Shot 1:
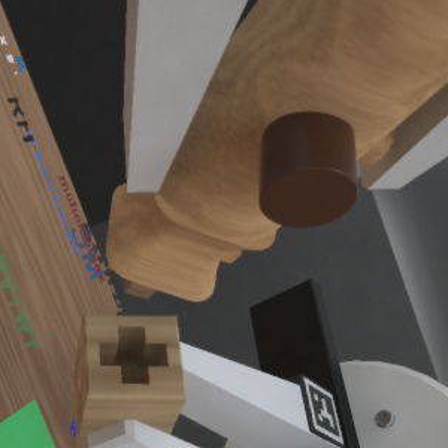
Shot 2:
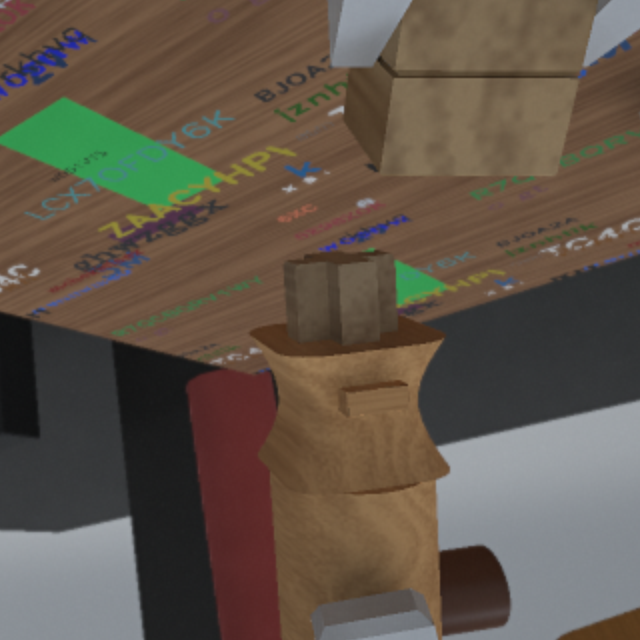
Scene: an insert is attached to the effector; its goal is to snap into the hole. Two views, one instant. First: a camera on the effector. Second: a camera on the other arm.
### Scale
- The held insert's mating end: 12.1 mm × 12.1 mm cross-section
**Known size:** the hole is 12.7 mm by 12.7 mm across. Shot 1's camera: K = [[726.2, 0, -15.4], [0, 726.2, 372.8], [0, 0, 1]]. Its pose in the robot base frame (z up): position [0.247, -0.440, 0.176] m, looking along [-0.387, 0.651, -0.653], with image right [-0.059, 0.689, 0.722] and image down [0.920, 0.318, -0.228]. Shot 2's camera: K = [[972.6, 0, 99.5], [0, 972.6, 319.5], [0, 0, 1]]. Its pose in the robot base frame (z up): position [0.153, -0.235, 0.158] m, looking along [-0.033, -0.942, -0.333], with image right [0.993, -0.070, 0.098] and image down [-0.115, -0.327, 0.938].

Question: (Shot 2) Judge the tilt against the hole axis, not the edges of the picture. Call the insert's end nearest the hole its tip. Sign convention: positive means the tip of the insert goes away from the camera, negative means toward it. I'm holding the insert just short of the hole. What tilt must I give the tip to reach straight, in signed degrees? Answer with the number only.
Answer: -16

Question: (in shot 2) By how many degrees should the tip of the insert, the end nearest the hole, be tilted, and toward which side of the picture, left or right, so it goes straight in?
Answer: 11° to the right

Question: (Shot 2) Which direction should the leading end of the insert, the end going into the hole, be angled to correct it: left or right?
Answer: right

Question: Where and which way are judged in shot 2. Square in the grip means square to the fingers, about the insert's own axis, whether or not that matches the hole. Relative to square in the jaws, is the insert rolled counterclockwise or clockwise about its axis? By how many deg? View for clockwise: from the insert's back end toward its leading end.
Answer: 11° clockwise

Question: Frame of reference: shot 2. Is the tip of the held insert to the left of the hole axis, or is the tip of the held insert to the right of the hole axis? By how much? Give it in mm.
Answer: 9.4 mm left

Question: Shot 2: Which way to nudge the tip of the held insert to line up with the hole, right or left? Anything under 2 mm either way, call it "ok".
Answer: Right

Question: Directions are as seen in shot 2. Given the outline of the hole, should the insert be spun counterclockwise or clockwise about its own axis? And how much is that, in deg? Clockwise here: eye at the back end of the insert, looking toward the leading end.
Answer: 8° counterclockwise
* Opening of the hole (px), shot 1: (133, 354)
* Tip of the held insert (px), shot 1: (137, 268)
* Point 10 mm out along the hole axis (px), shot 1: (141, 325)
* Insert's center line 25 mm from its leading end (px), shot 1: (216, 184)
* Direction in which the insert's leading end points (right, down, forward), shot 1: [-0.28, 0.37, 0.88]
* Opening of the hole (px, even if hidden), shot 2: (441, 148)
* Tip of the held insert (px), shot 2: (338, 257)
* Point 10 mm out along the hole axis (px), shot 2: (426, 231)
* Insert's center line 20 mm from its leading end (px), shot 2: (347, 419)
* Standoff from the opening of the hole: 13.6 mm
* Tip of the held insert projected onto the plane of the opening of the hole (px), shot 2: (352, 146)
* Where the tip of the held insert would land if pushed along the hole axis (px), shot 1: (126, 311)

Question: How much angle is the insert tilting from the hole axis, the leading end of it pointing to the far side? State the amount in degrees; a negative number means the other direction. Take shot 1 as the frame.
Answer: 1
